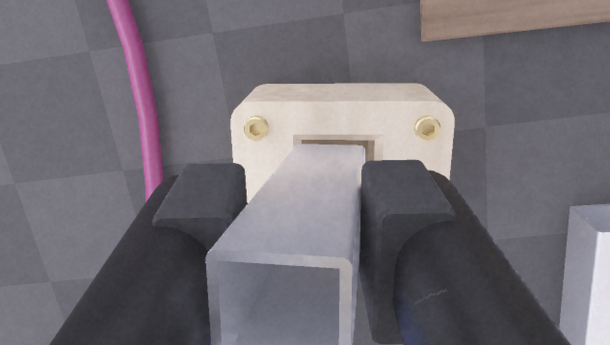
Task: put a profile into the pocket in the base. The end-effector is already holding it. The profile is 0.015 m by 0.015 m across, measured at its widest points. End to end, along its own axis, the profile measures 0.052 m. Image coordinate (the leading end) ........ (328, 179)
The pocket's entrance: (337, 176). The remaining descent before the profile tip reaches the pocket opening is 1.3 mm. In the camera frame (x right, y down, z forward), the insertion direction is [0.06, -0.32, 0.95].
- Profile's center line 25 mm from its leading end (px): (313, 222)
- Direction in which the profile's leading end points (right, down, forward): [0.15, -0.24, 0.96]
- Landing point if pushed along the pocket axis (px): (329, 176)
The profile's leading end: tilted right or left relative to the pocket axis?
Right
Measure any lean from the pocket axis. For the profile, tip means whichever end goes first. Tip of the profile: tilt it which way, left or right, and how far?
5° to the left
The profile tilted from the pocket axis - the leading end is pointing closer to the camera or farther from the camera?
Farther
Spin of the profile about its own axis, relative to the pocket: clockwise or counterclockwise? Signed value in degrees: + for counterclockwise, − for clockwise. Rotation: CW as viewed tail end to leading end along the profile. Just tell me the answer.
0
